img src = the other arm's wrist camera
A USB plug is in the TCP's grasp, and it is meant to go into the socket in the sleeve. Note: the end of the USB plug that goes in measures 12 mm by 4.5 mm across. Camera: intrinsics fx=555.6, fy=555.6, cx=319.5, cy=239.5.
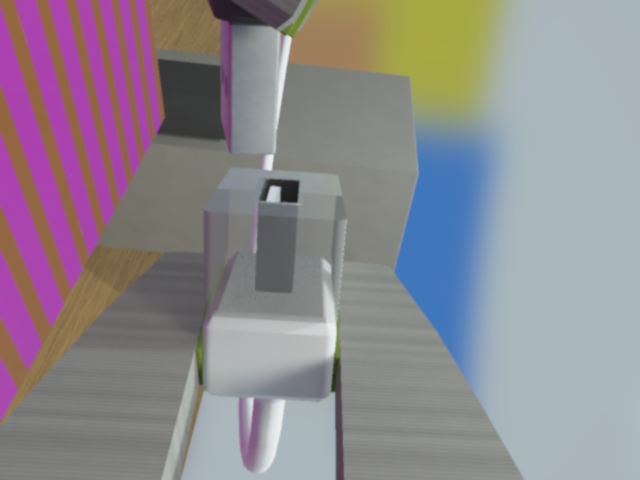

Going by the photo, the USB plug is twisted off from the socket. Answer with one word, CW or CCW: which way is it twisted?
CCW

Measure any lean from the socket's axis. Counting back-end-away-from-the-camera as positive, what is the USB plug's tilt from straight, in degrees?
-9 degrees

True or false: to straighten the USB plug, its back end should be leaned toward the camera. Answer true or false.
false

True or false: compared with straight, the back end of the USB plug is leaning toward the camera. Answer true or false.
true

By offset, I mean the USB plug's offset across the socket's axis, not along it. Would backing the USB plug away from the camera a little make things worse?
No

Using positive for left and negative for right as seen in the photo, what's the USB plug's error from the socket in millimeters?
+4.3 mm

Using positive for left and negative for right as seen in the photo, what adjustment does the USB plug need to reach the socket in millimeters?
-4.3 mm
